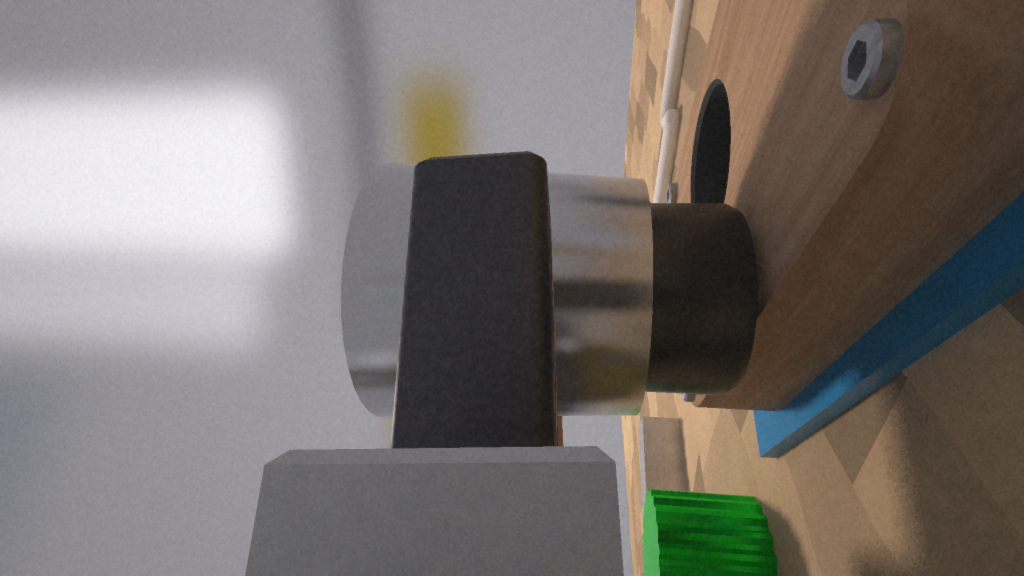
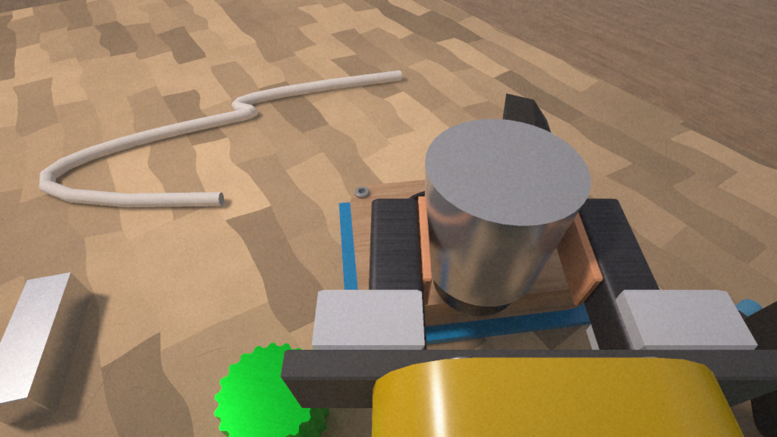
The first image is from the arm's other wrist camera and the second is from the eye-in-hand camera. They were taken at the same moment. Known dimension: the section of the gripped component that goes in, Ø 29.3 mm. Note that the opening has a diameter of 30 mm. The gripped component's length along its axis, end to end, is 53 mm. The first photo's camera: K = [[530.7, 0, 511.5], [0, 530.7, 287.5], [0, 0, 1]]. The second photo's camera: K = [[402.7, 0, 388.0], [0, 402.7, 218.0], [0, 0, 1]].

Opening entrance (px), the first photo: [707, 165]
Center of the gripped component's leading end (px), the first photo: [727, 299]
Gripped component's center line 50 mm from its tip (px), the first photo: [413, 290]
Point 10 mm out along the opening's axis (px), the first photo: [654, 165]
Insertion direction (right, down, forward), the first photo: [0.99, 0.03, -0.12]
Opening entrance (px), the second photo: [437, 216]
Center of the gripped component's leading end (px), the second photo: [473, 280]
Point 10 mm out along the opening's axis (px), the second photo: [439, 199]
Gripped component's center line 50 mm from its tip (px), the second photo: [503, 174]
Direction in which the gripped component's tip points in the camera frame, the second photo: [0.00, 0.67, 0.74]
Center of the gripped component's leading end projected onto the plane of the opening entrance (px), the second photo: [473, 283]
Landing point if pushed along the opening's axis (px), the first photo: [737, 299]
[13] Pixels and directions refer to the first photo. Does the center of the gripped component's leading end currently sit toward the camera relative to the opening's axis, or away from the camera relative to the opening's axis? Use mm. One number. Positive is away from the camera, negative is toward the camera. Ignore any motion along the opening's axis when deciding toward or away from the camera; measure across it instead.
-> -24.7
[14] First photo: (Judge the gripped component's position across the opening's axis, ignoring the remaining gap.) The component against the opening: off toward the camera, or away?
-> toward the camera
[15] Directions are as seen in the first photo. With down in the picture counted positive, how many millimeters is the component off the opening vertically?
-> 22.7 mm
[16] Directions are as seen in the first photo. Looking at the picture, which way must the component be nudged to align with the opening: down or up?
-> Up
